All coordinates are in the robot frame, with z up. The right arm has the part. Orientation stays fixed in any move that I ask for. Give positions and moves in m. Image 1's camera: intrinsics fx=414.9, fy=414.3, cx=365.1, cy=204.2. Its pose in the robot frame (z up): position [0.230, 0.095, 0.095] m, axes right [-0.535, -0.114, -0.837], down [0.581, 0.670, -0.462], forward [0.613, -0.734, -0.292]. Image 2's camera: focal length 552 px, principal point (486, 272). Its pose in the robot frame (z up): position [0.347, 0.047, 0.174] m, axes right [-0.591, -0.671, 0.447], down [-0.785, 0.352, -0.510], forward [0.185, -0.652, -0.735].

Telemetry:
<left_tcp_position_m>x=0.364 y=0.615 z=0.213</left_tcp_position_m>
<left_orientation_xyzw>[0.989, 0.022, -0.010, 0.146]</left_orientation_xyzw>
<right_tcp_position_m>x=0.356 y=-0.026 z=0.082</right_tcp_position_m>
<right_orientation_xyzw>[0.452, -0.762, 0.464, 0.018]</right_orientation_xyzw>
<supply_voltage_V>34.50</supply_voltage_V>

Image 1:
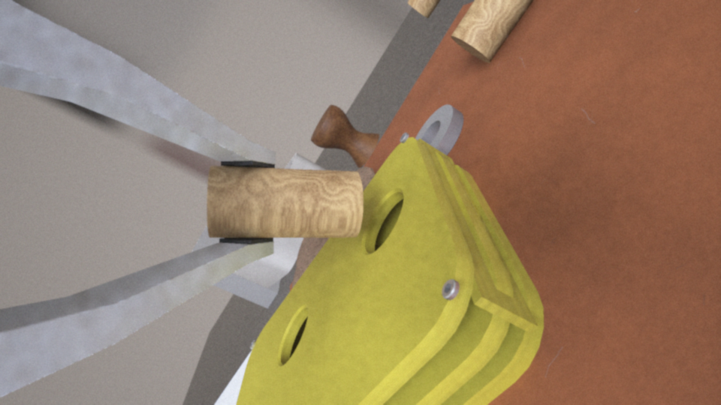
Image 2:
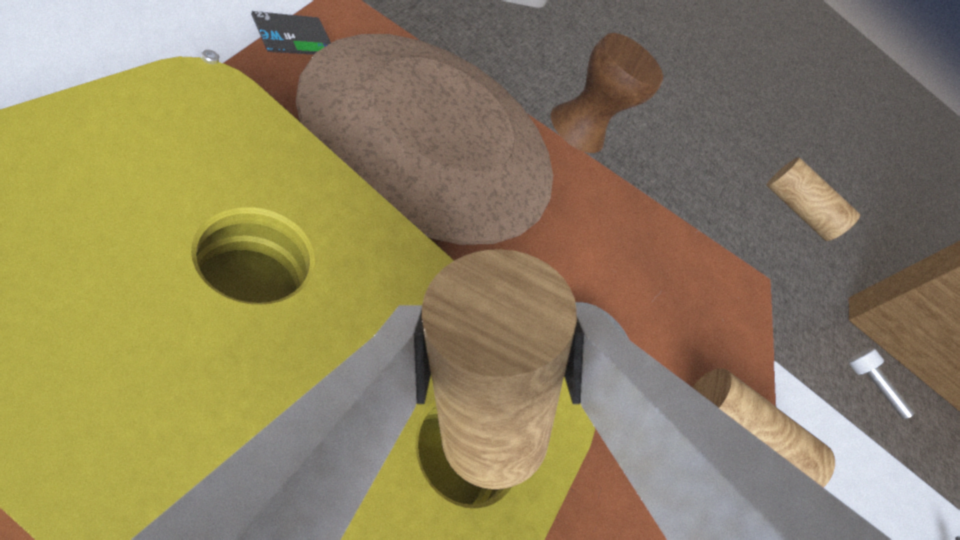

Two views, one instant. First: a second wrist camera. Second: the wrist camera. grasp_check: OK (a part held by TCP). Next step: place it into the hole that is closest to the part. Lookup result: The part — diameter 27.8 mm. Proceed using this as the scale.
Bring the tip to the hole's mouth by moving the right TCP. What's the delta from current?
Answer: x=0.001 y=0.000 z=-0.014
